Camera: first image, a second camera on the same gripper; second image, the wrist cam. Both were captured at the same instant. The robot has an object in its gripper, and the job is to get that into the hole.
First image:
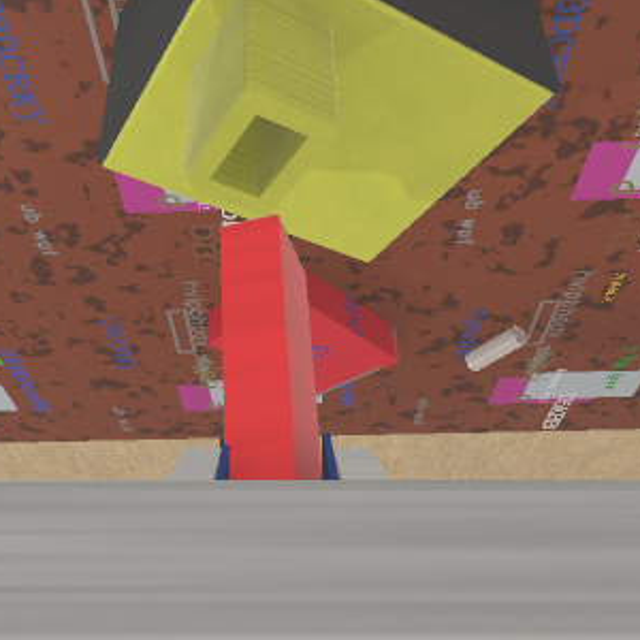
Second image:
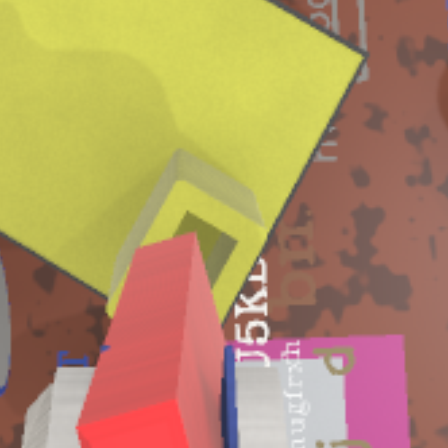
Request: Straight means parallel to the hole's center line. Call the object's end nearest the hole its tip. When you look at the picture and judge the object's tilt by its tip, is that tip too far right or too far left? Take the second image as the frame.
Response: The tip is too far right.

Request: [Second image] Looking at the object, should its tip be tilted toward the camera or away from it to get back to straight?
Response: toward

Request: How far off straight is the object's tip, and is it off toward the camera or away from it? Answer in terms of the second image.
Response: 2.0°, away from the camera

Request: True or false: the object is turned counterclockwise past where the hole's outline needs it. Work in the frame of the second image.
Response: True

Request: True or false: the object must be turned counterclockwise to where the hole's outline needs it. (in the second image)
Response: False

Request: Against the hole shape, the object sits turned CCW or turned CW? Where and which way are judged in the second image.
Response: CCW

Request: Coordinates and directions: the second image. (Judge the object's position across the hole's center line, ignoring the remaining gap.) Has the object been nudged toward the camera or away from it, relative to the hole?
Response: Toward it

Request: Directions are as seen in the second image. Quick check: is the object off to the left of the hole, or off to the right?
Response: It's off to the left.

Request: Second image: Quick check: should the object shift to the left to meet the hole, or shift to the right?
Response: It should shift to the right.

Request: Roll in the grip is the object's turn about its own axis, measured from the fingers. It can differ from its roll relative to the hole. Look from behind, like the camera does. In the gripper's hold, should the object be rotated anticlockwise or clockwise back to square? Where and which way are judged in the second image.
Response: It should be rotated clockwise by 15.9 degrees.

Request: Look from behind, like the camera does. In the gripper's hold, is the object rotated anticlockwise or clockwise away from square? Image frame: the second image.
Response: It's rotated anticlockwise by 15.9 degrees.
